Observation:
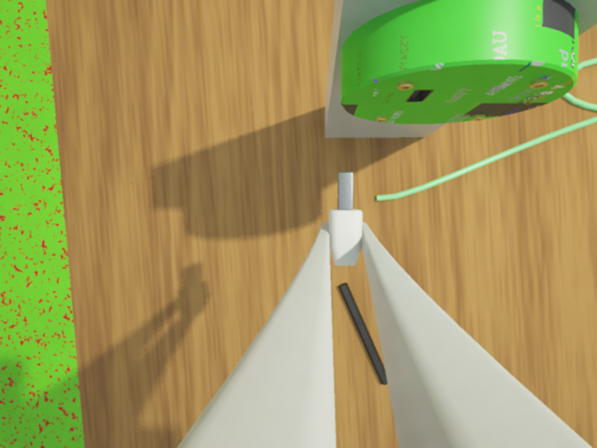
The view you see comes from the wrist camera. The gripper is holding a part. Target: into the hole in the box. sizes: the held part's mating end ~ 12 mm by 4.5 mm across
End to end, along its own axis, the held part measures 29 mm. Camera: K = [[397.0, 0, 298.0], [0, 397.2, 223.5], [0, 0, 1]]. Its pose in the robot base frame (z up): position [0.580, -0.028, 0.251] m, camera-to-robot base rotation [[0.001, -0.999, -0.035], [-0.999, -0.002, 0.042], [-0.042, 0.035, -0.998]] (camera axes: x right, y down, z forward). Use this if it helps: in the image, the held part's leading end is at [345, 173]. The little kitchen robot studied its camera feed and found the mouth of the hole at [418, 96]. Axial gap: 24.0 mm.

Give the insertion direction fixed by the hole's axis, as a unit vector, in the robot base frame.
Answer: [1.00, 0.00, 0.00]
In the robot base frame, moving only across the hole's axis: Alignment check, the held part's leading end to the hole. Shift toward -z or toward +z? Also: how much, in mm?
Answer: 2.2 mm +z
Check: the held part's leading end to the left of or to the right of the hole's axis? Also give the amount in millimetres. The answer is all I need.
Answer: 23.0 mm left
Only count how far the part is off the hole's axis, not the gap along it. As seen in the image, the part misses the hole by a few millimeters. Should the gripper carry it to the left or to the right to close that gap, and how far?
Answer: To the right, 23.0 mm
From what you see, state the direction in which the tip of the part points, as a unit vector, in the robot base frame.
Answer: [1.00, 0.00, 0.02]
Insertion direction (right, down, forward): [0.00, -1.00, -0.04]
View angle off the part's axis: 86°
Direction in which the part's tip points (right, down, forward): [0.00, -1.00, -0.05]
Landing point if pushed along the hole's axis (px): [345, 98]
